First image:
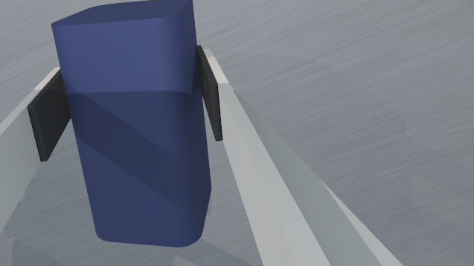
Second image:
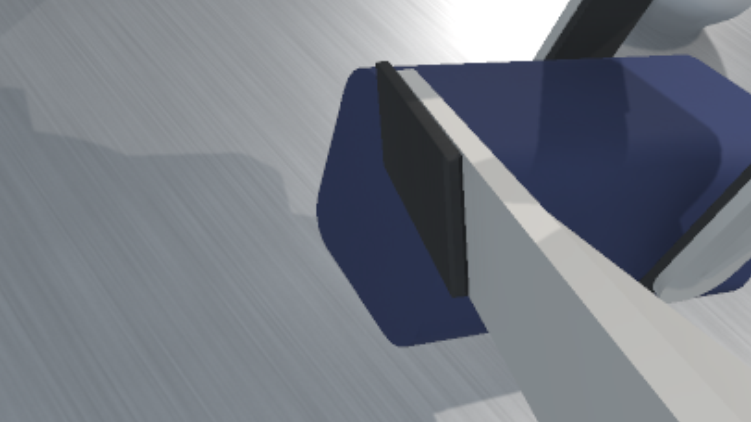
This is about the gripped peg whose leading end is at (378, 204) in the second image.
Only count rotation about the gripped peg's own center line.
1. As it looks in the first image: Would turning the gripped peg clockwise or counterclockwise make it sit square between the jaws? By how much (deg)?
Counterclockwise, 15°
